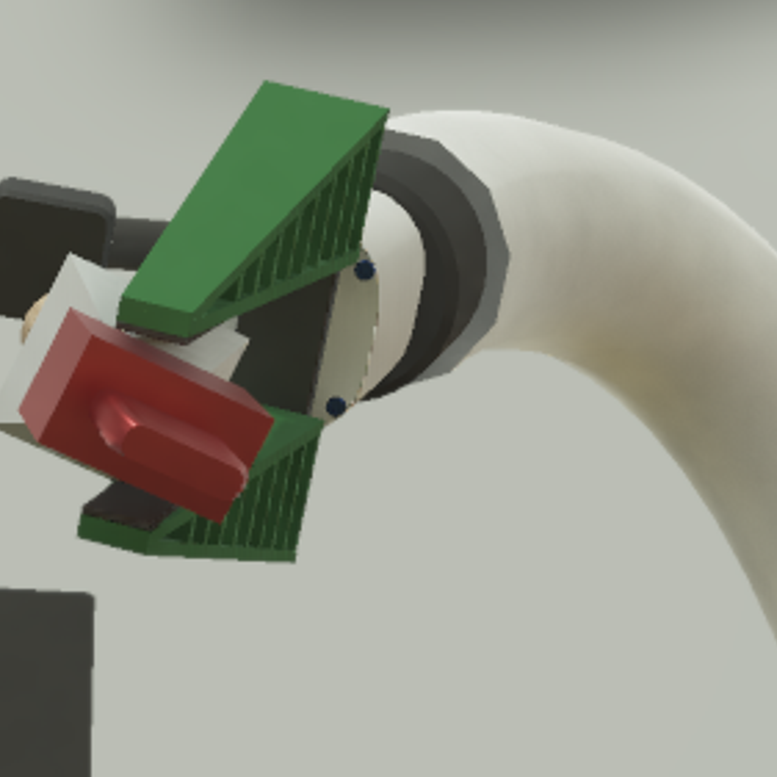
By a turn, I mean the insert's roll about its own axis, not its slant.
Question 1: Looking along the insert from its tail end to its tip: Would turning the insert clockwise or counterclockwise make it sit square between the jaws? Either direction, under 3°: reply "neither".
clockwise

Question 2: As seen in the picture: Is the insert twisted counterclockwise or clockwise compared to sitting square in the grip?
clockwise

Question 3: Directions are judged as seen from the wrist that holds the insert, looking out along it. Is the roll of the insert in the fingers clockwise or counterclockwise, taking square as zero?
counterclockwise
